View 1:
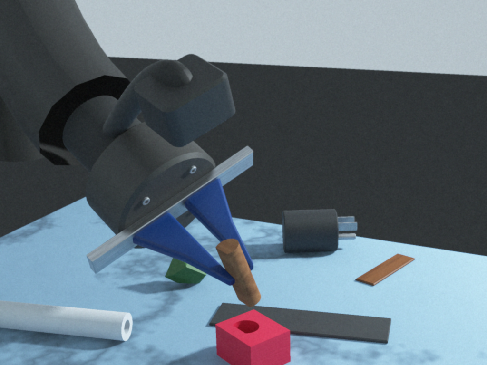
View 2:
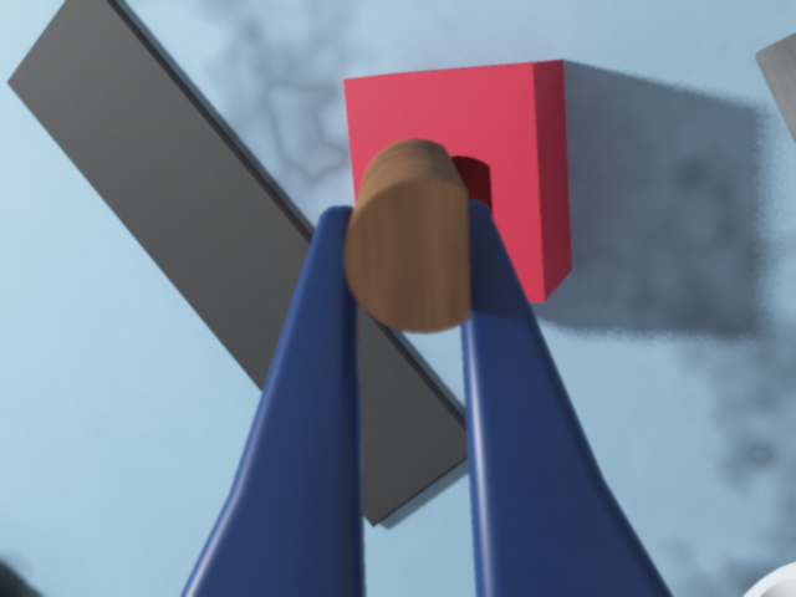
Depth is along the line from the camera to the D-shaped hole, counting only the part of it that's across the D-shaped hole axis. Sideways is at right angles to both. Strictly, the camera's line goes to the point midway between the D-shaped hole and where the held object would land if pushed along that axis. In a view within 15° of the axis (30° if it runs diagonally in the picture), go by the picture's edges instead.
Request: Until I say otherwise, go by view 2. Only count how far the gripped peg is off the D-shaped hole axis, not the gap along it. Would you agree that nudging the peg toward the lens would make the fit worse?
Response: Yes
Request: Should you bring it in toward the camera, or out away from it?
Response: Out away from it
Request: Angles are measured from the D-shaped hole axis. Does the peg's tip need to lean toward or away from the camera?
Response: It needs to lean toward the camera.
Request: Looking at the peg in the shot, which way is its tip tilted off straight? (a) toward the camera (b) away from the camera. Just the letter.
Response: b
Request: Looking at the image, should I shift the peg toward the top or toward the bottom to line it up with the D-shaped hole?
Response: Shift it toward the bottom of the image.
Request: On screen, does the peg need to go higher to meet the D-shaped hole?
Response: No
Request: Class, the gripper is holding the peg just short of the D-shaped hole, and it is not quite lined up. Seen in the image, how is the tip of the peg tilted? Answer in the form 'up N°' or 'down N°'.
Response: up 9°
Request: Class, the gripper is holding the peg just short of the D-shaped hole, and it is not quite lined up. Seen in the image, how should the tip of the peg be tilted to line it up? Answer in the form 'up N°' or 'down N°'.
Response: down 9°
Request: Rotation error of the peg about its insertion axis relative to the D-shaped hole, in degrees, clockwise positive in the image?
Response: +2
